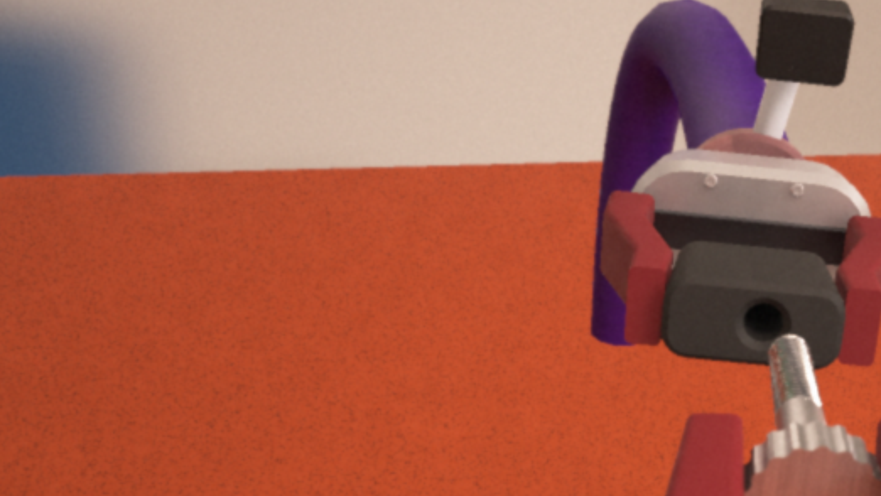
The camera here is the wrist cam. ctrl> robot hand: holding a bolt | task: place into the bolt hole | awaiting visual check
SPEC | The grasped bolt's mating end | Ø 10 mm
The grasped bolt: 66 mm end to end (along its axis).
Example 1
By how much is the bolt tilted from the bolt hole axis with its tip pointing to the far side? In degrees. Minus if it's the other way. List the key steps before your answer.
Tip at (788, 353)
50 mm back along its center line: (806, 460)
If it were straight, that would be at (805, 447)
The difference has a component of 13.9 px to the far side
At about 5.08 px/mm, that's 13.9 / 5.08 = 2.7 mm
Its rear end leans asin(2.7 / 50) = 3° that way, so its tip points to the near side
Answer: -3
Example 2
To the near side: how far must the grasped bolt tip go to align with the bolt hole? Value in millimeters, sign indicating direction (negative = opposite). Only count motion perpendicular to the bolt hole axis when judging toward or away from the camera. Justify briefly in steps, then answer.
Tip at (788, 353), bolt hole at (763, 324)
Gap along the axis ≈ 16.7 mm
Pushed straight in, it lands at (785, 331)
Its miss has a component of 9.8 px to the far side
Scale that way ≈ 3.68 px/mm
Offset = 9.8 / 3.68 = 2.7 mm
Answer: 2.7
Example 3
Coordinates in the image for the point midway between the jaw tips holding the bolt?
(807, 469)
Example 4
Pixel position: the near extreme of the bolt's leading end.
(786, 334)
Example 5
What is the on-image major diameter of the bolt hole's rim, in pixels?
41 px
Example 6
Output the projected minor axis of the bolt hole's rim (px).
39 px
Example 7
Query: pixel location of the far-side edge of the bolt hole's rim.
(766, 343)
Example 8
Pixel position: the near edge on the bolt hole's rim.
(760, 305)
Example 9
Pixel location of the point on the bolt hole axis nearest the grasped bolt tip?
(765, 345)
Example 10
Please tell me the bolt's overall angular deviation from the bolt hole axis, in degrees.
3°
